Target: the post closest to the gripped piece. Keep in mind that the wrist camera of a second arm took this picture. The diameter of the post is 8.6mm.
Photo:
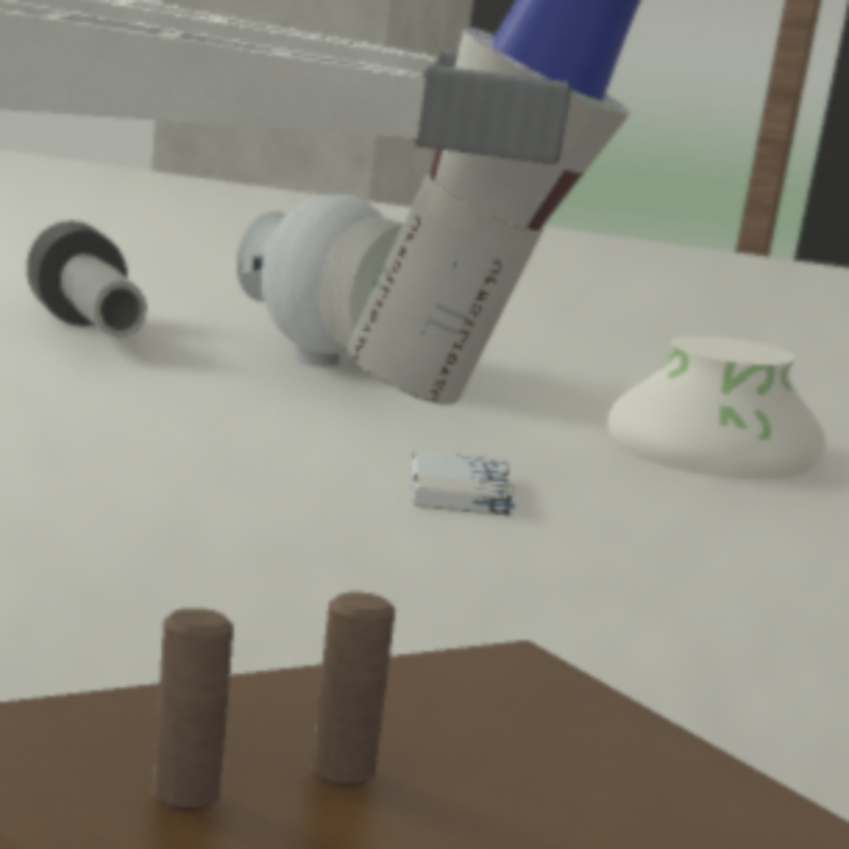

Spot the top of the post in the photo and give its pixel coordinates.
(363, 600)
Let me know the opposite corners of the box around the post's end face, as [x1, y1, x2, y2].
[336, 591, 389, 609]
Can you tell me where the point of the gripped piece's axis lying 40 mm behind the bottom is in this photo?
(565, 34)
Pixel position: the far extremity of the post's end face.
(364, 592)
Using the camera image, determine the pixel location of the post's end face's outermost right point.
(390, 603)
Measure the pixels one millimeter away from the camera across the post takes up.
2.5
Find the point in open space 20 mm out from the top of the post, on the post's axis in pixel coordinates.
(381, 440)
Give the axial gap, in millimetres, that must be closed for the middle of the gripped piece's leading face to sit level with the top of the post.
27.8 mm
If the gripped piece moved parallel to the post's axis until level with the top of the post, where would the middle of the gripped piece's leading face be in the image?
(375, 601)
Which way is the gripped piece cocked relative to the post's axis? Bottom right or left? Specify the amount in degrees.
left, 19°
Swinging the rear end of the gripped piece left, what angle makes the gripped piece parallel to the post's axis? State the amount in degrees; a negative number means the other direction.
19
